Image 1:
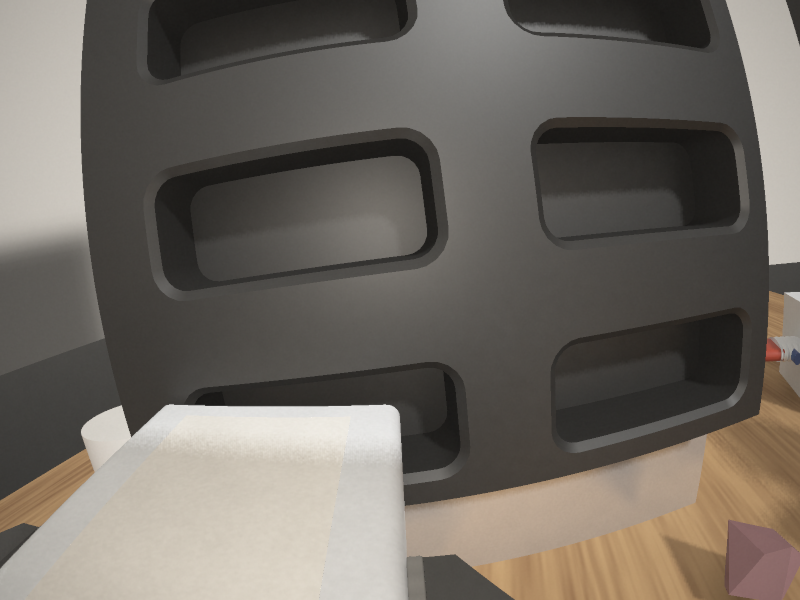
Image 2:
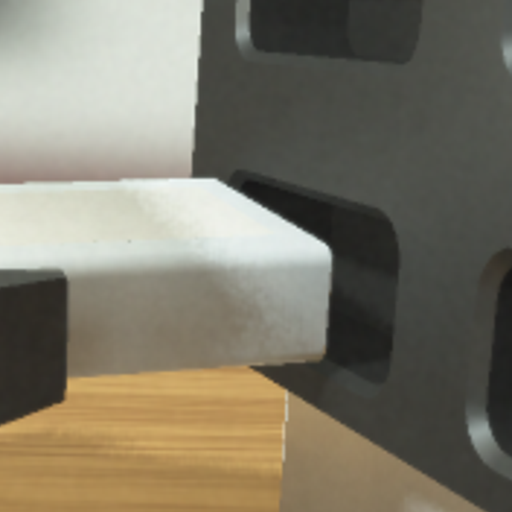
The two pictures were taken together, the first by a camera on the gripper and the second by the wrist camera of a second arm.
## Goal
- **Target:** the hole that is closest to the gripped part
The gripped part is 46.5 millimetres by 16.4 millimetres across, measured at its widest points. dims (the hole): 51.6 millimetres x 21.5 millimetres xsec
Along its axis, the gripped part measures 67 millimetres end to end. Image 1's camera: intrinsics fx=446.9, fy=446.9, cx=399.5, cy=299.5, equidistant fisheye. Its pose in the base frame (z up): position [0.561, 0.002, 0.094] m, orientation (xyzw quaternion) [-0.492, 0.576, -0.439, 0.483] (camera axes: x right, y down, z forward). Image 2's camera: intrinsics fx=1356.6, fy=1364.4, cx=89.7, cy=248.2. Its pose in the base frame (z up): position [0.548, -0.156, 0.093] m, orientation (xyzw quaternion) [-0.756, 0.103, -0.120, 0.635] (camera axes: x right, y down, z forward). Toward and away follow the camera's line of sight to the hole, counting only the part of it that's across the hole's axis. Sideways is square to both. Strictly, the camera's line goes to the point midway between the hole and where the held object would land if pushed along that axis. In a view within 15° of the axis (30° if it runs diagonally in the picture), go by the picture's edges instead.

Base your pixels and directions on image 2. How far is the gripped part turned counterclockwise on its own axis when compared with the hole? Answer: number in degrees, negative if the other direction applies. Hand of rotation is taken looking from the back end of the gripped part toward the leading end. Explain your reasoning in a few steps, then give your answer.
Across its leading end, its midline runs from [260, 310] to [266, 211]
Matched to the hole, that would run from [262, 311] to [265, 210]
So it's rolled about 5° clockwise
Final answer: -5
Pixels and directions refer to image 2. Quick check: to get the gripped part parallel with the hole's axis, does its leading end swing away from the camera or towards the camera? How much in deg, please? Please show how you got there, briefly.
Leading end at [263, 261]
30 mm back along its center line: [70, 270]
If it were straight, that would be at [72, 262]
The difference has a component of 2.6 px away from the camera
At about 2.09 px/mm, that's 2.6 / 2.09 = 1.2 mm
Its back end leans asin(1.2 / 30) = 2° that way, so its leading end points towards the camera
Final answer: away, 2°
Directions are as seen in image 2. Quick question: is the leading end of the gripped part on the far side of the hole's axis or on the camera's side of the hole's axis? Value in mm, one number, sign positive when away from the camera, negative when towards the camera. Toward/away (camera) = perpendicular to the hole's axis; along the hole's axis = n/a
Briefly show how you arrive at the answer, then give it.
Image 2: leading end at [263, 261], hole at [296, 272]
Image 1: leading end at [277, 444], hole at [322, 438]
Let g be the gap along the axis, d the offset away from image 2's camera, and s the offset downward in image 2
s ≈ -1.7 mm
In image 2 it looks 4.8 mm out along the axis: 0.89 g + 0.45 d = 4.8
In image 1 it looks -8.0 mm across the axis (right is positive): -0.83 d + 0.56 s = -8.0
Solving: g = 1.1 mm, d = 8.5 mm
Final answer: 8.5
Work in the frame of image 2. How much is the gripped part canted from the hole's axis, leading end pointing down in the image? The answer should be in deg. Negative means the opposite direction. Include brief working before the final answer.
Leading end at [263, 261]
30 mm back along its center line: [70, 270]
If it were straight, that would be at [72, 262]
The difference has a component of 7.9 px down in the image
At about 7.03 px/mm, that's 7.9 / 7.03 = 1.1 mm
Its back end leans asin(1.1 / 30) = 2° that way, so its leading end points up in the image
Final answer: -2
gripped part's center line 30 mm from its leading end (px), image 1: [229, 550]
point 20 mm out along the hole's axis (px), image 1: [308, 496]
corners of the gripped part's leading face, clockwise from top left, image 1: [163, 405], [396, 405], [399, 477], [179, 472]
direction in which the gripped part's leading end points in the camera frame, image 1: [-0.02, -0.19, 0.98]
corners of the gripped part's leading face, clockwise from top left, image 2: [212, 178], [334, 251], [325, 360], [207, 269]
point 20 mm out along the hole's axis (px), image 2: [166, 273]
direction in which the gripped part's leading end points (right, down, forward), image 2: [0.96, -0.04, 0.27]
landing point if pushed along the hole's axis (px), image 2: [270, 261]
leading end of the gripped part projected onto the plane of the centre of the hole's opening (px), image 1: [278, 442]
